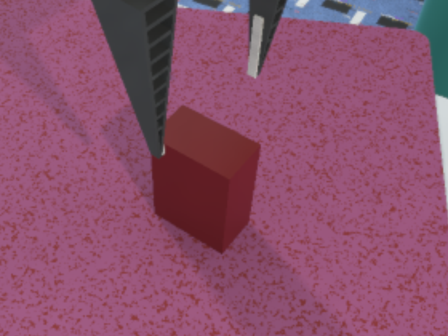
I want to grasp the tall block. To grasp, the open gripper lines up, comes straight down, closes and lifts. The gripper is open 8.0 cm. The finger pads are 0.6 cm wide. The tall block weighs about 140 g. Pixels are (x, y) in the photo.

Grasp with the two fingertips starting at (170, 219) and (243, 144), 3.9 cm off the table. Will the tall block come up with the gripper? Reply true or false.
true
